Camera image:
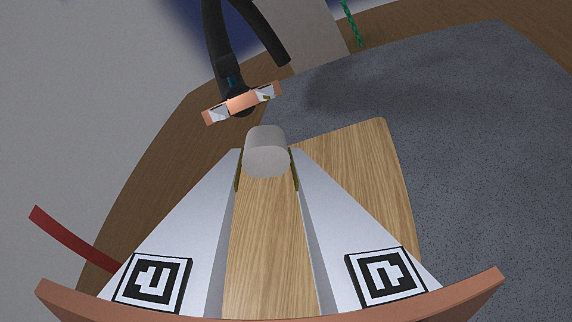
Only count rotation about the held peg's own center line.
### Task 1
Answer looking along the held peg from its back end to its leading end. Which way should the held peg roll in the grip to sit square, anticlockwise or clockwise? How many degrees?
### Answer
4 degrees clockwise
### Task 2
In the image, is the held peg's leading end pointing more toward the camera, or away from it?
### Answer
away
